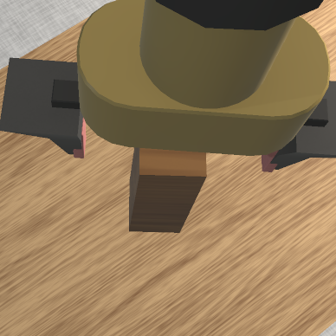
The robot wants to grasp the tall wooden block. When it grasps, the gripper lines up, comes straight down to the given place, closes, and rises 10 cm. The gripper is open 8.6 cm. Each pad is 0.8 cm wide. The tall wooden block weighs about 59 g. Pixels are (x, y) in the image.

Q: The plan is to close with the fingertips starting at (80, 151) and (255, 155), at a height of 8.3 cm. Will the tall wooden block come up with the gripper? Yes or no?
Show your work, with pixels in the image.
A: Way in: clear.
The fingers overlap it by 1.4 cm from their tips.
Width at the pads: 3.0 cm
Once gripped, the pads press on it head-on.
Weight: about 59 g
Center of mass: (162, 179), 0.1 cm horizontally from the middle of where it's gripped
The pads can hold that.
Answer: Yes
